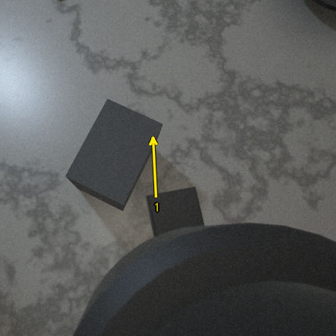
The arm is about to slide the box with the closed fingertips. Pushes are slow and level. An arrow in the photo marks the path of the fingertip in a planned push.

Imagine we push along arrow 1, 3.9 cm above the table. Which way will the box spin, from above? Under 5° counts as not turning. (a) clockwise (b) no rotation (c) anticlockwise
c
